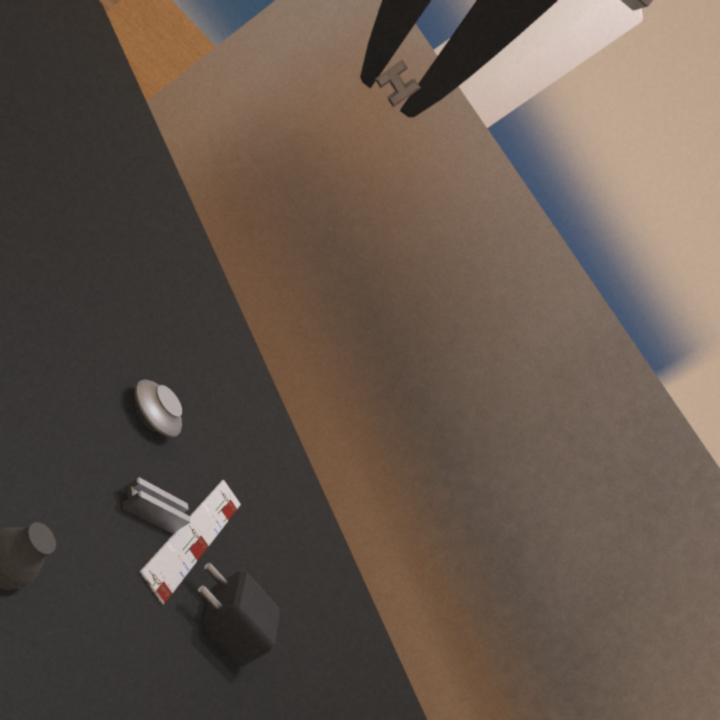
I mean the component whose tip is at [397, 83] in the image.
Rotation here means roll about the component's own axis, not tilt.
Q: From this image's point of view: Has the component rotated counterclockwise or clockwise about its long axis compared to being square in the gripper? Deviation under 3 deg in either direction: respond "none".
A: Clockwise
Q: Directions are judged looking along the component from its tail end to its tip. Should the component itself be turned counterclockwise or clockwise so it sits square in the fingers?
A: Clockwise
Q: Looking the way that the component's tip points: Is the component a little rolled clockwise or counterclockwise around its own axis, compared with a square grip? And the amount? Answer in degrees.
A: 20 deg counterclockwise
